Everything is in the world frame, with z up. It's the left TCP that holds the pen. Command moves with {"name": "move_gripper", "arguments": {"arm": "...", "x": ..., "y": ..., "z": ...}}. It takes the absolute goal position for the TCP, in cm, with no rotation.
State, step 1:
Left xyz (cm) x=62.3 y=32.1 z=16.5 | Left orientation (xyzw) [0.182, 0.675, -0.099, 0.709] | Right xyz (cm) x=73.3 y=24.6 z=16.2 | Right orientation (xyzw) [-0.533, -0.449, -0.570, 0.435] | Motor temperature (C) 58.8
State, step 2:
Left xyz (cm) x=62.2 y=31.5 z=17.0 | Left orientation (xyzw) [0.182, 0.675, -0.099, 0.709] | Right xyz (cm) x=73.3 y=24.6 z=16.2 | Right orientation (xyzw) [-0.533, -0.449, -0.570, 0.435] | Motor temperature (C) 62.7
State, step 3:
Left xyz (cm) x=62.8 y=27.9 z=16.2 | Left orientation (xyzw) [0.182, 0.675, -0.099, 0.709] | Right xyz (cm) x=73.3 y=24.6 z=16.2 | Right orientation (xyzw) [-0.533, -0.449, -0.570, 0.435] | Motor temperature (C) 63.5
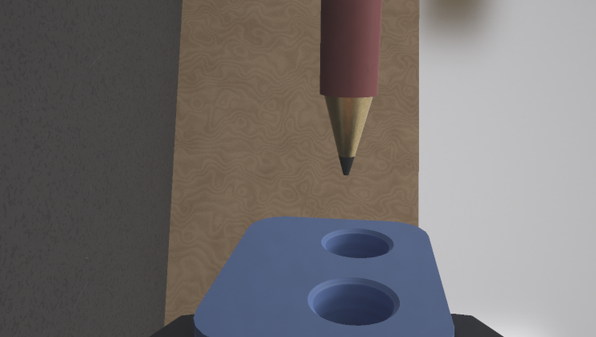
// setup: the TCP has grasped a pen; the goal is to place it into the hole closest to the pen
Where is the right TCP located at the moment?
x=73.3 y=24.6 z=16.2
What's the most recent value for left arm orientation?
[0.182, 0.675, -0.099, 0.709]
